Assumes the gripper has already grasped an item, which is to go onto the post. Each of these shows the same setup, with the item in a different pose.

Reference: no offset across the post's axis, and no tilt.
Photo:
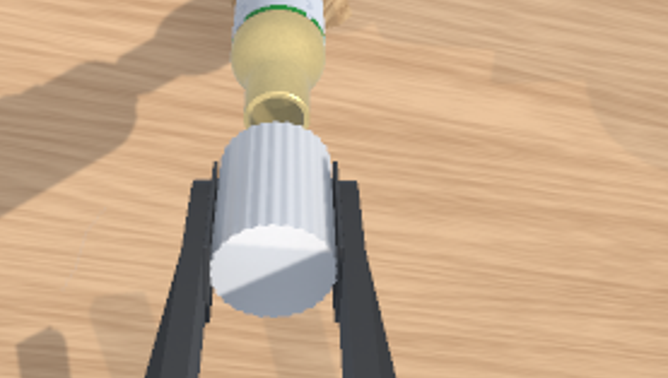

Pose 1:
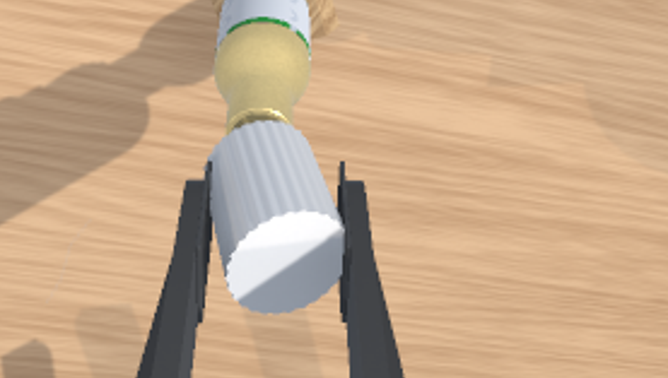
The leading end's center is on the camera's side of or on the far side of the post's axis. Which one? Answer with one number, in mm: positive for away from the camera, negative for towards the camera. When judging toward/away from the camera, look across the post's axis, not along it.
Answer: -0.6
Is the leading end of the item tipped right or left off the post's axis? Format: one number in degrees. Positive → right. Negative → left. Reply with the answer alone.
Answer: -14
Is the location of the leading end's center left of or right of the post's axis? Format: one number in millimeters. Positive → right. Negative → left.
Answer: 0.2

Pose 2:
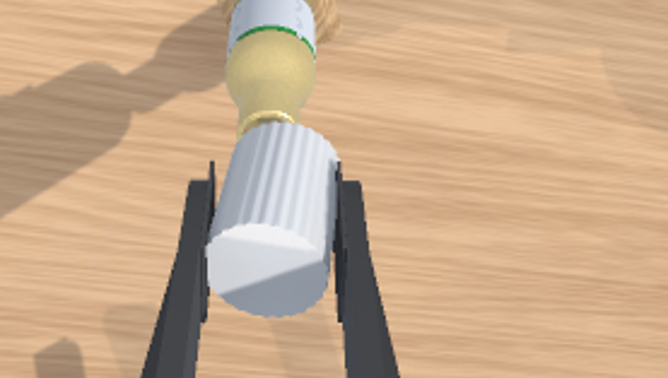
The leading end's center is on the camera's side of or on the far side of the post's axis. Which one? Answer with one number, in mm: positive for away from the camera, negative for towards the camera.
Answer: -8.4
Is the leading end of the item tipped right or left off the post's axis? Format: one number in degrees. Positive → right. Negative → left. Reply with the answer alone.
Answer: 8
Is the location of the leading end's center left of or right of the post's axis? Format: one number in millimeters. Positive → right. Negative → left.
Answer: 3.4

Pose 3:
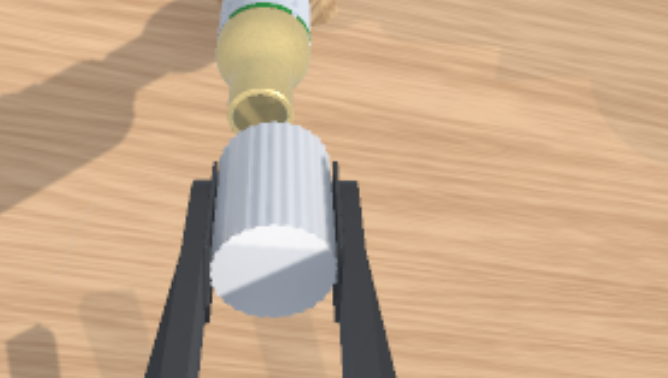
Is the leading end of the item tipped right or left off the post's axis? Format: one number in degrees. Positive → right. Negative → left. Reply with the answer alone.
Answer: -1
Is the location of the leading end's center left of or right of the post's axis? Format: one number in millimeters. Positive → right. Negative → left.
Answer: 3.0

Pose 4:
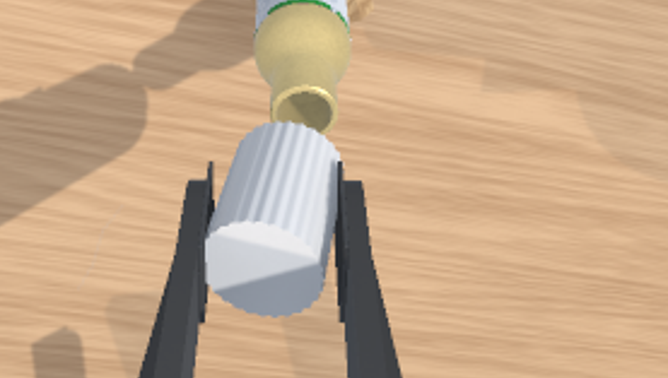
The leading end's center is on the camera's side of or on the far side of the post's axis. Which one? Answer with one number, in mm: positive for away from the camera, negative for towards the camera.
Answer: 3.1
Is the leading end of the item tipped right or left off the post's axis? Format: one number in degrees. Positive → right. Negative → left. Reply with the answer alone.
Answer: 11
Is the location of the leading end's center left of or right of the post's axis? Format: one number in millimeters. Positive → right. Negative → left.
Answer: -2.8

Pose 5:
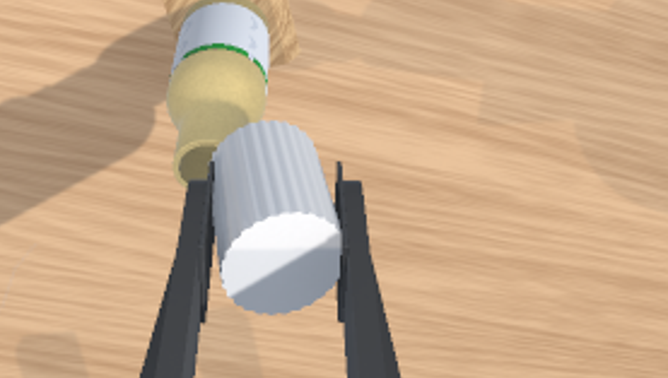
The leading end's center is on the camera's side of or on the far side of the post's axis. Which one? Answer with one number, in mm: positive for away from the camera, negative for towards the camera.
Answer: -3.6
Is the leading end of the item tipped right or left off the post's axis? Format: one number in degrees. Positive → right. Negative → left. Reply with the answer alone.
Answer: -10
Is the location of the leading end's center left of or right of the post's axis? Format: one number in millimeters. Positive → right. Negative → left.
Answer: 9.8

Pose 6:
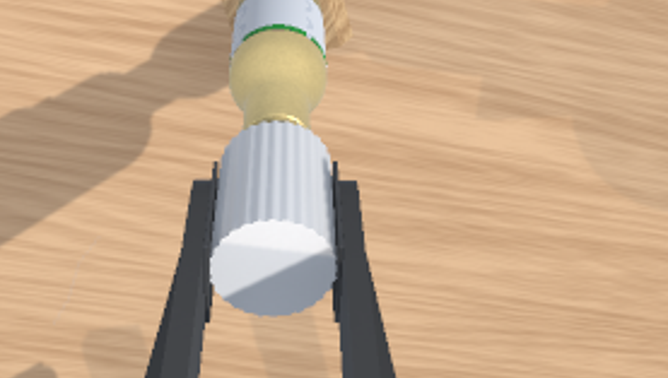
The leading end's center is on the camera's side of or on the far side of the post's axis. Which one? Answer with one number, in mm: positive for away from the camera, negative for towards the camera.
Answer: -0.1
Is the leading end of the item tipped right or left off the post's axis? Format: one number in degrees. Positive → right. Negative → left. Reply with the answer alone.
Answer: 0
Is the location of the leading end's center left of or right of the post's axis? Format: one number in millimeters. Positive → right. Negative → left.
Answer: 0.0

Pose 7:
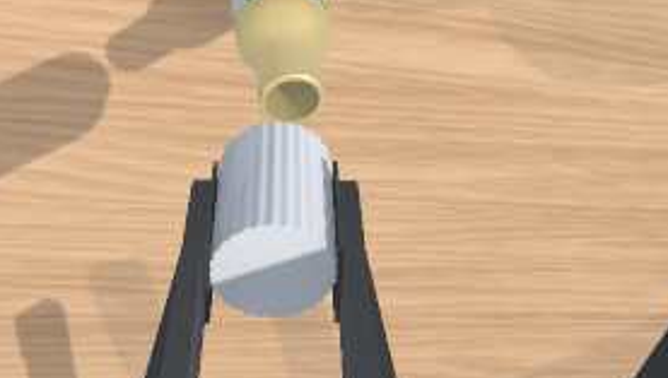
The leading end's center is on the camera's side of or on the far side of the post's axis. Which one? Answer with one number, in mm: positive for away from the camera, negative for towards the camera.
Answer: 2.4
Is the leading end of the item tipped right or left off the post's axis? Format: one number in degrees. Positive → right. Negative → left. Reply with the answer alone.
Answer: 5
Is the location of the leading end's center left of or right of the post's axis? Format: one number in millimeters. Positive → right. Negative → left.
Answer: -4.4
